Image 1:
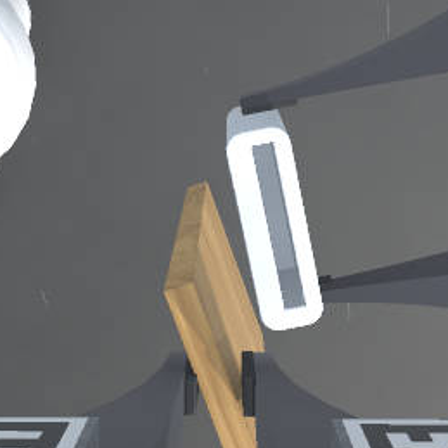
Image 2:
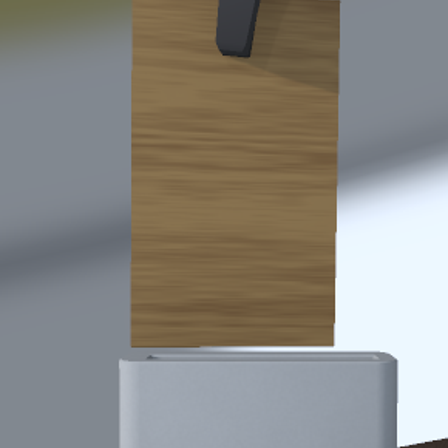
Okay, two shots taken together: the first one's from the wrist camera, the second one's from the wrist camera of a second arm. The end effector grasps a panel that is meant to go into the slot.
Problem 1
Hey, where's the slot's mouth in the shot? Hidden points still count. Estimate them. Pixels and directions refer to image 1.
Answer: [278, 227]

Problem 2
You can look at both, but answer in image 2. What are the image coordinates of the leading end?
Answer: [233, 345]

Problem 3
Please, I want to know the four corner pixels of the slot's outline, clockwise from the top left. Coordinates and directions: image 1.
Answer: [250, 146], [272, 142], [305, 305], [284, 309]

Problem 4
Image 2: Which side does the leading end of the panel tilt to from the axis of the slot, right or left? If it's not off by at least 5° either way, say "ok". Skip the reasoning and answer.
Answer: ok

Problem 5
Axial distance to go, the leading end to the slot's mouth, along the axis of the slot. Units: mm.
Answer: 0.4 mm

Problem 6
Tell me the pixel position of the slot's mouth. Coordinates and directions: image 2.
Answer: [262, 356]

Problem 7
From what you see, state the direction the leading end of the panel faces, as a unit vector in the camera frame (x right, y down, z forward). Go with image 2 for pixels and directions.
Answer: [-0.01, 1.00, 0.04]

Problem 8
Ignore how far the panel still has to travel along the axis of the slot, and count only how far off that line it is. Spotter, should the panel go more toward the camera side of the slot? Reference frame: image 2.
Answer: Yes

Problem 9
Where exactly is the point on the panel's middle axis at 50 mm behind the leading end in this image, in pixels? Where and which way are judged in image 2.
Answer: [235, 138]

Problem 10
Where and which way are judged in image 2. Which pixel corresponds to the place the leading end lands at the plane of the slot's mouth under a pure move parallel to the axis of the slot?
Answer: [233, 347]

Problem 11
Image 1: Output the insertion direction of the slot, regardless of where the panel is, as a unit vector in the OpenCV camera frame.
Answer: [-0.01, -0.16, 0.99]

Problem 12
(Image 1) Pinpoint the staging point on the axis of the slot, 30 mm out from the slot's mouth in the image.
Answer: [285, 262]

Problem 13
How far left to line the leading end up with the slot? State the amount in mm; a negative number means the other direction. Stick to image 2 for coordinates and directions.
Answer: -6.8

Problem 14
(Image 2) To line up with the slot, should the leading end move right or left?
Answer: right

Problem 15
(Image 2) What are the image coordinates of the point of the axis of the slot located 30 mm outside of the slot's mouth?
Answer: [262, 219]

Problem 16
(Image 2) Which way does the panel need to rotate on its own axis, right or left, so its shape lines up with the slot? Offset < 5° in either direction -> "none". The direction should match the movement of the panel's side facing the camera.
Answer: left

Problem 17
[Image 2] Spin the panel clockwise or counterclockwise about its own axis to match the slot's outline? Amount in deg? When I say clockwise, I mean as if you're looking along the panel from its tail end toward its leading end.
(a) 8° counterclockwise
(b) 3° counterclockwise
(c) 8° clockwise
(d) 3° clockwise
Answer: c

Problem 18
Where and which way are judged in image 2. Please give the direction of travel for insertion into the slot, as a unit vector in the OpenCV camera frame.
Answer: [0.00, 1.00, 0.04]

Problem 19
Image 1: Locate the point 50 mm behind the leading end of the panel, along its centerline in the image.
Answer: [224, 333]

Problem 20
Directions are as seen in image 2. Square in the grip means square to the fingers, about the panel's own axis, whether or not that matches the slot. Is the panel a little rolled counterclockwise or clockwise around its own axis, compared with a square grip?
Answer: counterclockwise

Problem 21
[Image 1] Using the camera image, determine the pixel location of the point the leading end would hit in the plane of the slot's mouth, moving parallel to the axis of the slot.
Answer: [225, 262]

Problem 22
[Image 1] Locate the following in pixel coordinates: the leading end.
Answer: [225, 262]
